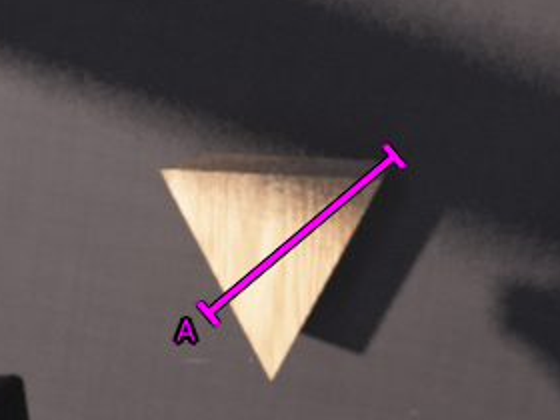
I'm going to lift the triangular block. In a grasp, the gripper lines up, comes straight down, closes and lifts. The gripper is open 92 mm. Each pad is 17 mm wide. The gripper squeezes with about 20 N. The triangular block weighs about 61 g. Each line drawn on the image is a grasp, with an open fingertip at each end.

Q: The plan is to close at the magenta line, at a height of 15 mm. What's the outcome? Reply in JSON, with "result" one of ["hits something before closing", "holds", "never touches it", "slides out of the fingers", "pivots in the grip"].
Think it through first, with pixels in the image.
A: Open fingertips: (208, 313) and (394, 156)
Way in: clear.
The fingers overlap it by 25 mm from their tips.
Width at the pads: 68 mm
Once gripped, the pads press on it about 10° from head-on.
Weight: about 61 g
Center of mass: (286, 230), 12 mm horizontally from the middle of where it's gripped
The pads can hold that.
Answer: {"result": "holds"}
